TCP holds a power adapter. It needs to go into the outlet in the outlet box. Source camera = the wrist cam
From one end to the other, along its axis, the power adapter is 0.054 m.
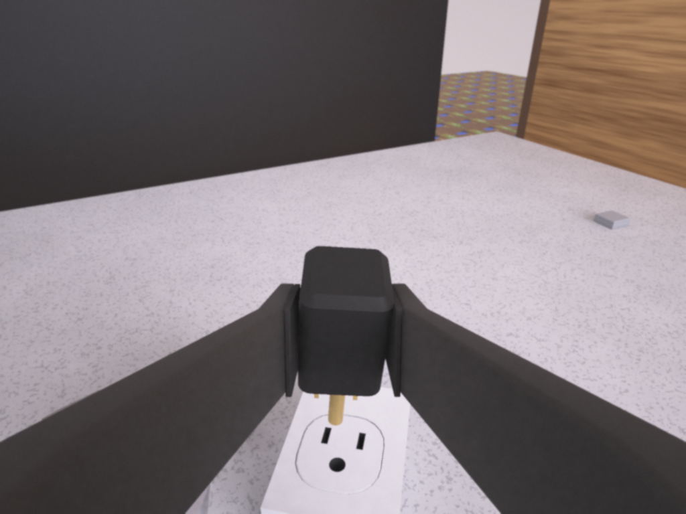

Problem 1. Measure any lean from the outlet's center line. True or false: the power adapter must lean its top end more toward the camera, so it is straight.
False
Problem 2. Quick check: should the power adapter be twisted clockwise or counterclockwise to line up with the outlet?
clockwise
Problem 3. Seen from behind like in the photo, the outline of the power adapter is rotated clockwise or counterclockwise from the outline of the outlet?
counterclockwise
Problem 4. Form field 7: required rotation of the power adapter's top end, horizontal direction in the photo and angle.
Left, 4°
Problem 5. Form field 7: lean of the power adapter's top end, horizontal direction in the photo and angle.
Right, 4°
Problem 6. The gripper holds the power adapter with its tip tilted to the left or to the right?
The tip is tilted to the left.
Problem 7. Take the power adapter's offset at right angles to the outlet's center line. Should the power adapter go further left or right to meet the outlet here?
right
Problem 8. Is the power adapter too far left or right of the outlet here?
left
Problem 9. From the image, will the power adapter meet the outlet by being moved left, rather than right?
No
